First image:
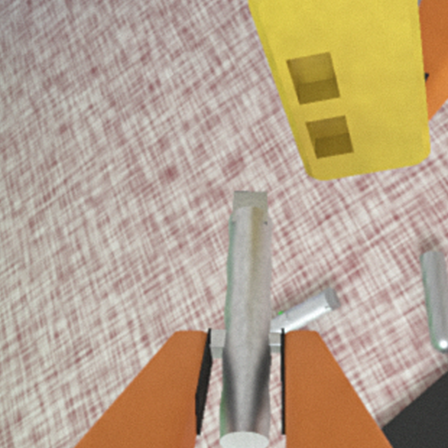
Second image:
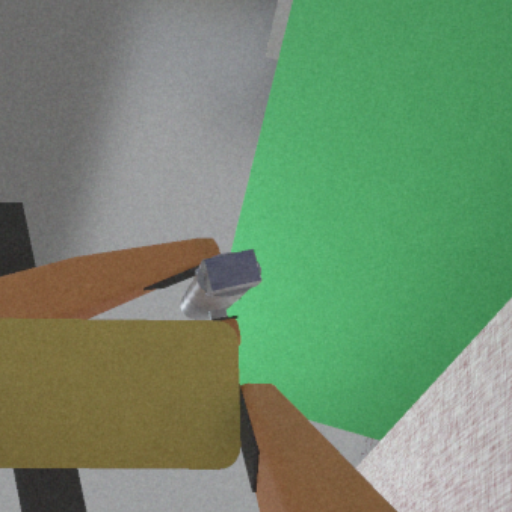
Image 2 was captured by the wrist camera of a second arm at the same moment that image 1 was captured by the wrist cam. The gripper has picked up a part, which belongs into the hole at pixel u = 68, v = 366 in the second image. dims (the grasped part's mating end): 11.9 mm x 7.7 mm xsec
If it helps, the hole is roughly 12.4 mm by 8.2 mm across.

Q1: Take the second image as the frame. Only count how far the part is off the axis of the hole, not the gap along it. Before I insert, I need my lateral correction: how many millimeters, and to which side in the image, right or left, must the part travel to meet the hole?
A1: 36 mm, left
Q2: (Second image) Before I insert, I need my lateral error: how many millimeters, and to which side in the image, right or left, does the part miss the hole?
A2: 36 mm, right
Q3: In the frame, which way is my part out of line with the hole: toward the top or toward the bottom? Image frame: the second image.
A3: top
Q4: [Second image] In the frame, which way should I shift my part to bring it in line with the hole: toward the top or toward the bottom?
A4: bottom
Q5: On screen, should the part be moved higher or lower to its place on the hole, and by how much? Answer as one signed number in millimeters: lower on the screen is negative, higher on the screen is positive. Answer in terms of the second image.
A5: -22 mm
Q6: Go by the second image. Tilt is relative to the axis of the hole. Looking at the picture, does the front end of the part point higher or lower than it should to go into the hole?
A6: lower
